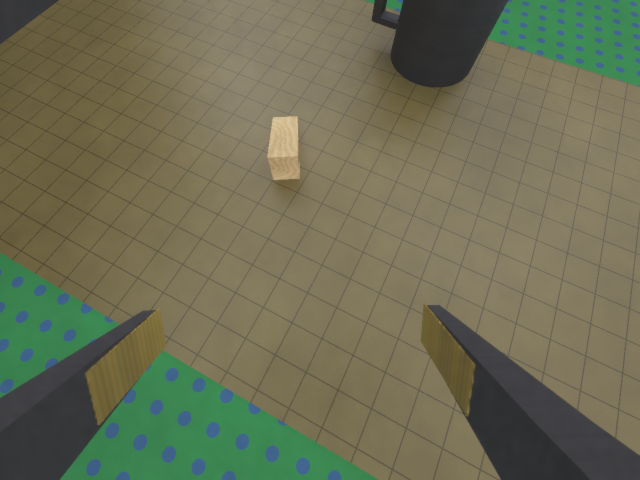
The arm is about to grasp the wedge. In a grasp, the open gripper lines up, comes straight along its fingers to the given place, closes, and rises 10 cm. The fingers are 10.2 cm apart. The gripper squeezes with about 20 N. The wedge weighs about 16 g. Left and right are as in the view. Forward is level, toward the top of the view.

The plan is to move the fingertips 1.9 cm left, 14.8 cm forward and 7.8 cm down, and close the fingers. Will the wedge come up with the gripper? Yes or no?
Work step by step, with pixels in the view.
Open fingertips: (223, 150) and (345, 148)
Their height above the table: 1.8 cm
Way in: clear.
The fingers overlap it by 2.1 cm from their tips.
Width at the pads: 2.3 cm
Once gripped, the pads press on it head-on.
Weight: about 16 g
Center of mass: (284, 148)
The pads can hold that.
Answer: Yes
